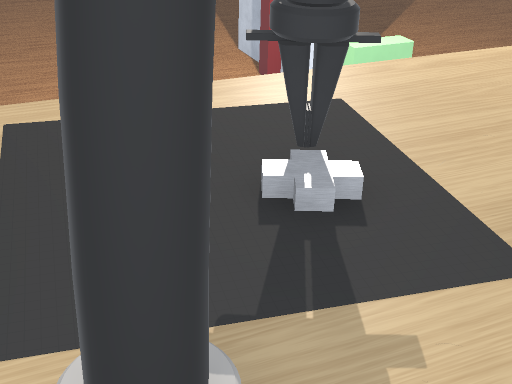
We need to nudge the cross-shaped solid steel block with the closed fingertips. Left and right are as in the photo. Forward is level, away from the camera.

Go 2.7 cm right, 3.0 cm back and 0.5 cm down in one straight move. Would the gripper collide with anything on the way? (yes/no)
yes
